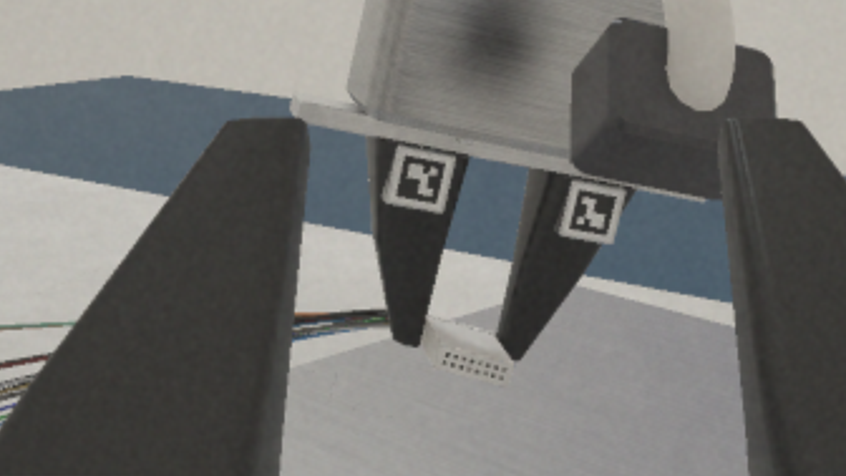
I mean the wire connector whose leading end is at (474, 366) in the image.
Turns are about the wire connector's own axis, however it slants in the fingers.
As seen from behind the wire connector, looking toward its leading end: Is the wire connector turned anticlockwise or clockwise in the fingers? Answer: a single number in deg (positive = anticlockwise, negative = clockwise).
6
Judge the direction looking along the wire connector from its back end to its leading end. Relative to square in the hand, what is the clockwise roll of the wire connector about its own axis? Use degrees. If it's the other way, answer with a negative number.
-6
